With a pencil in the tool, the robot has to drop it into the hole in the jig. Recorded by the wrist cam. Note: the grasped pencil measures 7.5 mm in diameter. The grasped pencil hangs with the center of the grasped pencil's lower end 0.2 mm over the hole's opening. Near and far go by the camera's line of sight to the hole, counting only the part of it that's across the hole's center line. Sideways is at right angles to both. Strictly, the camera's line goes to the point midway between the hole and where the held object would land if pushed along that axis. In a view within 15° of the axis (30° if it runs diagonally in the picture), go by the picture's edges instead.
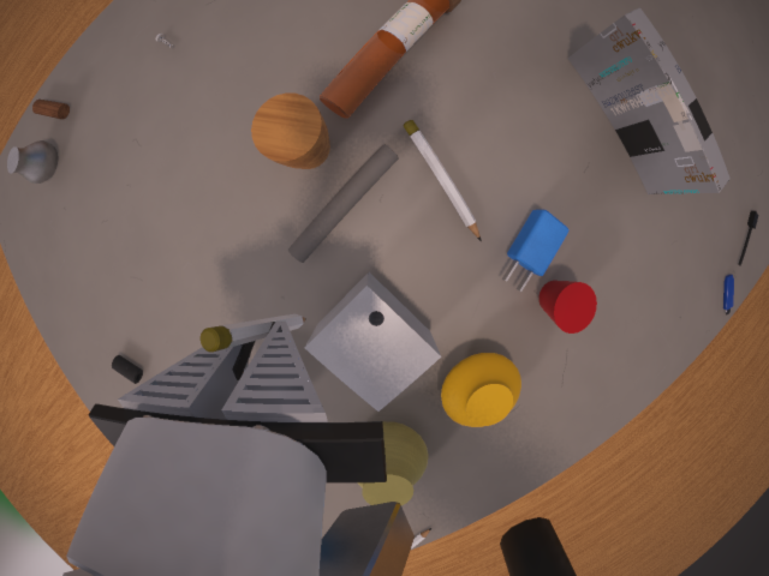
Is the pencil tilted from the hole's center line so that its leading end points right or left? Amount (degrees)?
Right, 11°
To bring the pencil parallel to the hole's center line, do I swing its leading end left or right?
Left
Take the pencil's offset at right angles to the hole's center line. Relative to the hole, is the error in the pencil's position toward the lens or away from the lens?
Away from the lens
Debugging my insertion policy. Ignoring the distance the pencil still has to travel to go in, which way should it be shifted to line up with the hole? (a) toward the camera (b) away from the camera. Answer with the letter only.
a
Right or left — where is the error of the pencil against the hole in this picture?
Left
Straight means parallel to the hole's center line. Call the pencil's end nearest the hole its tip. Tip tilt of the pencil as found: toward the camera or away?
As found, the tip is tilted 9° away from the camera.
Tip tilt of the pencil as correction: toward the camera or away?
As correction, the tip should be tilted 9° toward the camera.
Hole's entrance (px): [376, 318]
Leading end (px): [305, 319]
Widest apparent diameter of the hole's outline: 16 px
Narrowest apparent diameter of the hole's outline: 15 px
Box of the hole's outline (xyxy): [368, 311, 384, 326]
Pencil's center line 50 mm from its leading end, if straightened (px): [280, 355]
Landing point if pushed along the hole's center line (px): [305, 318]
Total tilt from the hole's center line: 14°
